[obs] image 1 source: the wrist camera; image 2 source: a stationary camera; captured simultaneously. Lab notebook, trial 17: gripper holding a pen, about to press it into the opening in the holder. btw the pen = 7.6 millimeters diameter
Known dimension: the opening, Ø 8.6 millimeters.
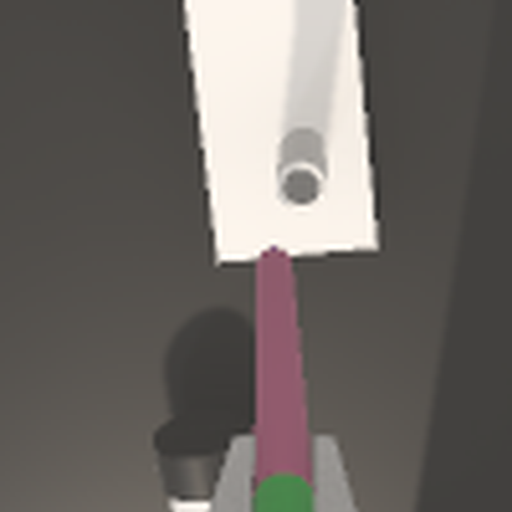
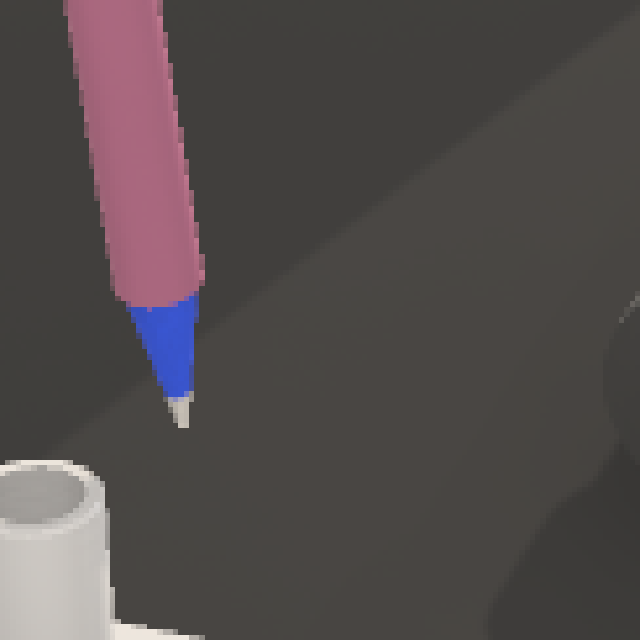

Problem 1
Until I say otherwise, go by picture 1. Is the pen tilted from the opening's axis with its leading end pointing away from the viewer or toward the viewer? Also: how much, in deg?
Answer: away, 5.4 degrees

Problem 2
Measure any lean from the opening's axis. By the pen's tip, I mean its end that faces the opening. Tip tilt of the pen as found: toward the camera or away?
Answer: As found, the tip is tilted 5.4° away from the camera.

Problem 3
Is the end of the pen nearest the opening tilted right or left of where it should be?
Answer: left

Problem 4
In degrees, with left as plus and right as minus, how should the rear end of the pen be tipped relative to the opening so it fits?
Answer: +2.2°

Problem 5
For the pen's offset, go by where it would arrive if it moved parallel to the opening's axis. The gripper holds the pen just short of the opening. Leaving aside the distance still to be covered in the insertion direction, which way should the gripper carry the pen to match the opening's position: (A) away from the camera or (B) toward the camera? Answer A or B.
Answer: B

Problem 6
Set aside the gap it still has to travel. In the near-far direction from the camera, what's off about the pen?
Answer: It's too far from the camera.
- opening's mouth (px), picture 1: (301, 187)
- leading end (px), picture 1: (273, 246)
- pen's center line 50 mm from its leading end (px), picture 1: (276, 315)
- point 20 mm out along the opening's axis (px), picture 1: (300, 215)
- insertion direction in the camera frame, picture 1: [0.00, -0.23, 0.97]
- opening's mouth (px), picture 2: (34, 494)
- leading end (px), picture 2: (183, 426)
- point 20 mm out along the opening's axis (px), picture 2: (18, 288)
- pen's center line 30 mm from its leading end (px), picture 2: (133, 130)
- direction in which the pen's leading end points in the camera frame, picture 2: [0.10, 0.85, 0.51]
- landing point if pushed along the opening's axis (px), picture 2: (183, 428)
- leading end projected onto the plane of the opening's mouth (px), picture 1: (273, 246)

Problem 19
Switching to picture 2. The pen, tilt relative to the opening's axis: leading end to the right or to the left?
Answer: right

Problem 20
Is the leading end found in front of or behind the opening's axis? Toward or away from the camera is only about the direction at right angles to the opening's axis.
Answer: behind

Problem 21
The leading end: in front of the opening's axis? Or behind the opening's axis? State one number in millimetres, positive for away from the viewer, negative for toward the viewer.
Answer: +8.5
